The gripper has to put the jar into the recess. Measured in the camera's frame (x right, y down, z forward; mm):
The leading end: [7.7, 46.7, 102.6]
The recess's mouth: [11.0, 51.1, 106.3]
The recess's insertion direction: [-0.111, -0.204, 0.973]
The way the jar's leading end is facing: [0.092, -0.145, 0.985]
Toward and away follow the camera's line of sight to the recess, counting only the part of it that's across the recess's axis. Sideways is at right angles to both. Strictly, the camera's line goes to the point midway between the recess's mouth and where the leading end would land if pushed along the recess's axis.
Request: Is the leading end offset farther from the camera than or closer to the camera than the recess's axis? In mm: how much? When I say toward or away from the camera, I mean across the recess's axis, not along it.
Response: closer, 5.9 mm

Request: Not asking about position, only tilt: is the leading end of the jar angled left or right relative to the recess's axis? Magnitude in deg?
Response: right, 10°

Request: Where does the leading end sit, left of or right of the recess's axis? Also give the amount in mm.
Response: left, 2.1 mm

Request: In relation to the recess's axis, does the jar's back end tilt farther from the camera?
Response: no
